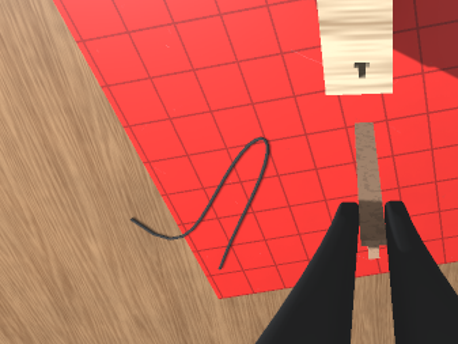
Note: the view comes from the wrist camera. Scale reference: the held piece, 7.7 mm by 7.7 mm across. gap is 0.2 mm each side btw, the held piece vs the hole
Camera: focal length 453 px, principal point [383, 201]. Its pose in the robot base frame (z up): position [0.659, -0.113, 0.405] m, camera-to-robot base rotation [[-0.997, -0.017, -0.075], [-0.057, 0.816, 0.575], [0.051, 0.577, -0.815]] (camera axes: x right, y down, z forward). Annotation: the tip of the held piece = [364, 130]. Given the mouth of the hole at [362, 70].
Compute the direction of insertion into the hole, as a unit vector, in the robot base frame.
[0.00, 0.00, -1.00]

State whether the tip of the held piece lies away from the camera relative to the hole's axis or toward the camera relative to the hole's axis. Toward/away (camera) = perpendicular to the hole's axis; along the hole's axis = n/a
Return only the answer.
Away

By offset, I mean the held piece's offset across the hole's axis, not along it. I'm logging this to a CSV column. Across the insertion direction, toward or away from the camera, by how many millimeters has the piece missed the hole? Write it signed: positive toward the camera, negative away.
-4.8

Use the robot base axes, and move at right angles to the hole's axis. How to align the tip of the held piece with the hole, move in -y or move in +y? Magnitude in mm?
-y, 4.8 mm

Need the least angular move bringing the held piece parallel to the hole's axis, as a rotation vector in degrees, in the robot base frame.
[4, 2, 0]

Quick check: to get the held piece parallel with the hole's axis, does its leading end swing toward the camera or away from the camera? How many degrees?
Away, 3.7°
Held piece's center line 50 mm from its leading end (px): [370, 206]
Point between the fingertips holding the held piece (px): [371, 212]
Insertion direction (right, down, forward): [-0.05, -0.58, 0.81]
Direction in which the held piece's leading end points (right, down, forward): [-0.08, -0.63, 0.77]
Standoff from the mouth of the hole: 59.9 mm
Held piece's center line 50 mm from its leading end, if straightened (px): [366, 199]
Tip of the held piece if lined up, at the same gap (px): [363, 120]
